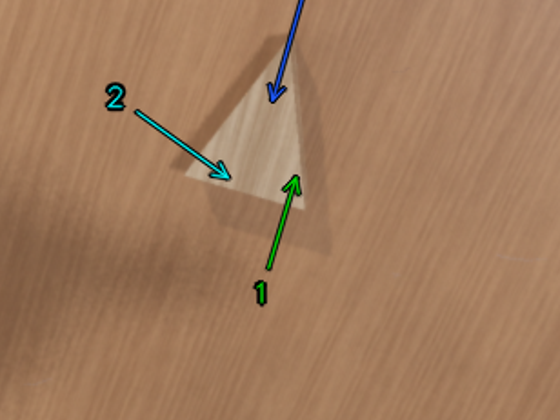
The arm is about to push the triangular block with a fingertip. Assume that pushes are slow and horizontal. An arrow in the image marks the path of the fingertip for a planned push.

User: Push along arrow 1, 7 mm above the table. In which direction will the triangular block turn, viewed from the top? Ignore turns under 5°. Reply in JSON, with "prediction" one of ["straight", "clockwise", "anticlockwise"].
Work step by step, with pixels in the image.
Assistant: The push goes from (268, 268) to (295, 177).
In the image, it goes mostly up.
The center of mass is at (262, 136).
The push's line passes right of the center of mass.
Pushing up, right of the center of mass, turns it counterclockwise.
Answer: {"prediction": "anticlockwise"}
